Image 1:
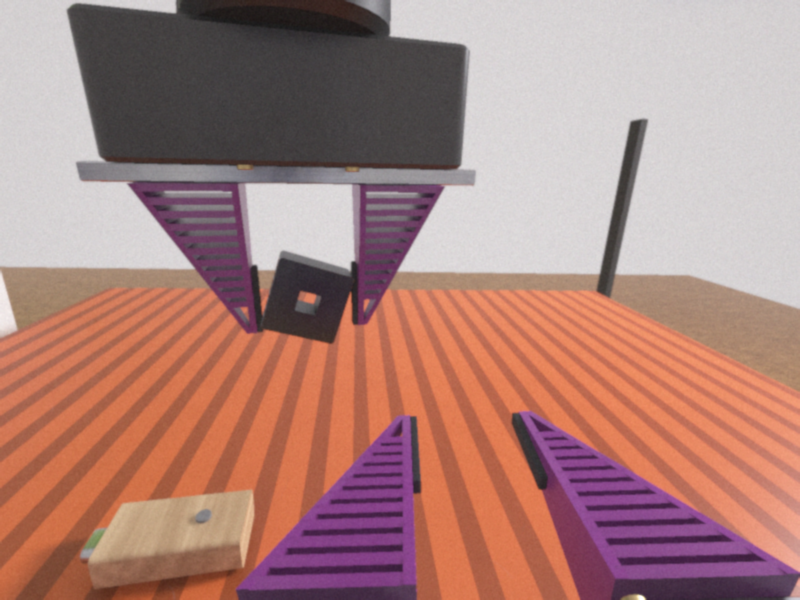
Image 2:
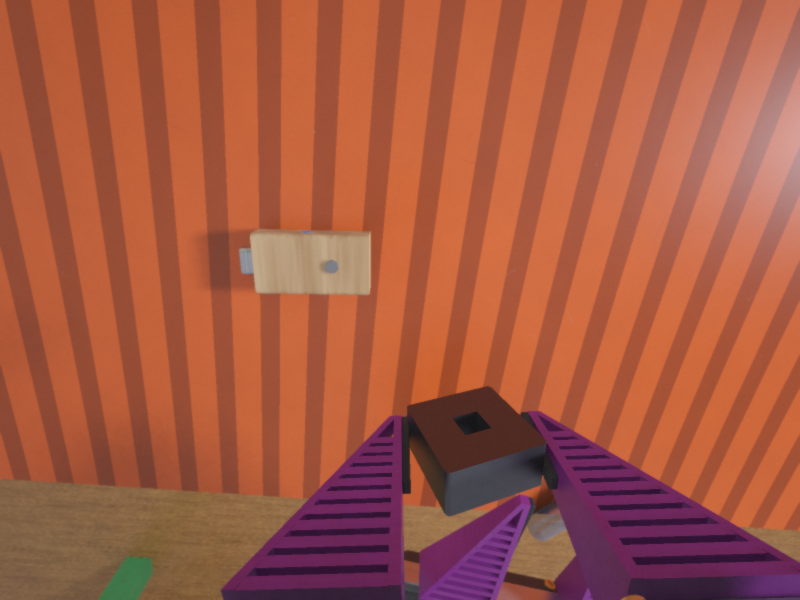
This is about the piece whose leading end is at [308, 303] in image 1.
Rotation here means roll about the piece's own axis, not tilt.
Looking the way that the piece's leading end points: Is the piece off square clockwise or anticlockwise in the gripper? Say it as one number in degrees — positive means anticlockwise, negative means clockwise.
+19
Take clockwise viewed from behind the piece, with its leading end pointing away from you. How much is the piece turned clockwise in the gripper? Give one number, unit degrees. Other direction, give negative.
-19
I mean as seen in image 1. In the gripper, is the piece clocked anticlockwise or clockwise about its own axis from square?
clockwise
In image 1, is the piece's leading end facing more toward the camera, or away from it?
toward
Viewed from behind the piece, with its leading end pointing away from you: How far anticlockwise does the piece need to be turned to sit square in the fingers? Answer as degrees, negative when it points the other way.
-19
